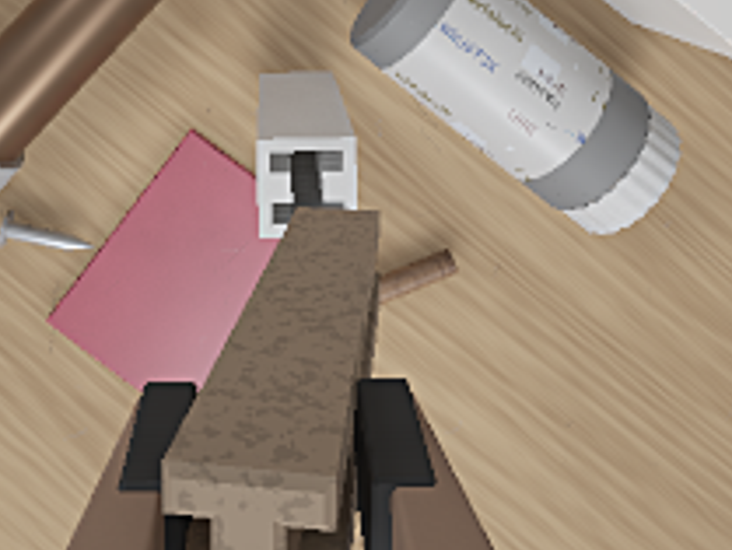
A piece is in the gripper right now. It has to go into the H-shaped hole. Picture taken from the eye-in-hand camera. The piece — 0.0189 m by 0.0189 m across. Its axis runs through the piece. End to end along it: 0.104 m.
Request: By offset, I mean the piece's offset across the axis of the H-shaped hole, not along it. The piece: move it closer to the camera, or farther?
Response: Closer
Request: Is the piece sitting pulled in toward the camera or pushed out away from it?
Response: Pushed out away from the camera, 6 mm.
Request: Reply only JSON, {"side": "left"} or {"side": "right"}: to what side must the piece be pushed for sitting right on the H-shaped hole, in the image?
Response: {"side": "left"}
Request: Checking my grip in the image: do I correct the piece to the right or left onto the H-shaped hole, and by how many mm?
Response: Left, 5 mm
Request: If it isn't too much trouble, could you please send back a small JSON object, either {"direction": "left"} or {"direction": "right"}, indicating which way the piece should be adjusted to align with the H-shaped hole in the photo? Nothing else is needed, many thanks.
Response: {"direction": "left"}
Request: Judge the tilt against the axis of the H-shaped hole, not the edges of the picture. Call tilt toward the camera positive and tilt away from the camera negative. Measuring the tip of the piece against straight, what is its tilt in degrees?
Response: -7.8°
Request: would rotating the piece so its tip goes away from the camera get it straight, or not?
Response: no
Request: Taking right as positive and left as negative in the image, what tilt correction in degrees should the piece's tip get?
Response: -9.1°
